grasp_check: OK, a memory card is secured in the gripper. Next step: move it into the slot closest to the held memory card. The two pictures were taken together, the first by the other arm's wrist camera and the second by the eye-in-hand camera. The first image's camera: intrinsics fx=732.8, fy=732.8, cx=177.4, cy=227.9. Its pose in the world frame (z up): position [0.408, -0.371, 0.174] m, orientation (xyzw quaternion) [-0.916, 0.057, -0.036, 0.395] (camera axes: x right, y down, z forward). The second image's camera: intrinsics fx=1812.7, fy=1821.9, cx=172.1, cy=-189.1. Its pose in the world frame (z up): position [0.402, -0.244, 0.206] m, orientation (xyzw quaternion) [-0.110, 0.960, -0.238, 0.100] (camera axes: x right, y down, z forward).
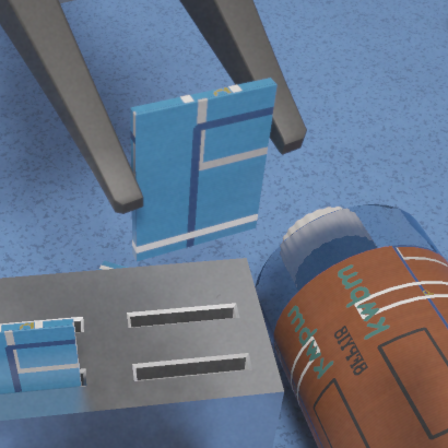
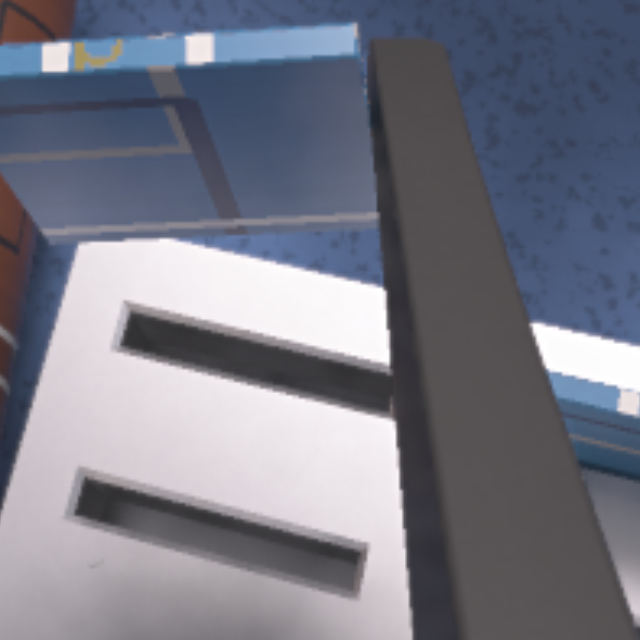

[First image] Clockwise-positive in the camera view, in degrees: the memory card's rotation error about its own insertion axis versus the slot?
-15°
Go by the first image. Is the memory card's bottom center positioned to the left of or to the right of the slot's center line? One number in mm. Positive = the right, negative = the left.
-0.8
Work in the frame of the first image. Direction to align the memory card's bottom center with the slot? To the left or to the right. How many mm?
right, 0.8 mm
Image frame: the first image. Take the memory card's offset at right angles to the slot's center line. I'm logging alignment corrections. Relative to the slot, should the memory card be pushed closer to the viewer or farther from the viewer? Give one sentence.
It should be pushed farther from the viewer.
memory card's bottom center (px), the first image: (195, 241)
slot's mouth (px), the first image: (192, 366)
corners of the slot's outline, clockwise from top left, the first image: (135, 366), (246, 355), (249, 367), (137, 378)
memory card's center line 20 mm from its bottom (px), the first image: (201, 156)
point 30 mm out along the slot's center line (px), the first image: (197, 275)
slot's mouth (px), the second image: (255, 359)
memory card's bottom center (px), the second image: (216, 222)
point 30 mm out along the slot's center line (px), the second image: (215, 273)
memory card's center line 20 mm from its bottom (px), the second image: (175, 125)
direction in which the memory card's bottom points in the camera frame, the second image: [0.15, 0.49, 0.86]
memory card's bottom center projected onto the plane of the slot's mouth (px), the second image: (269, 349)
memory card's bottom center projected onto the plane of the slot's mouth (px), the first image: (188, 371)
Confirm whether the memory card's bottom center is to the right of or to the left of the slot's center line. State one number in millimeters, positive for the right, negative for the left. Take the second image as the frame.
1.3
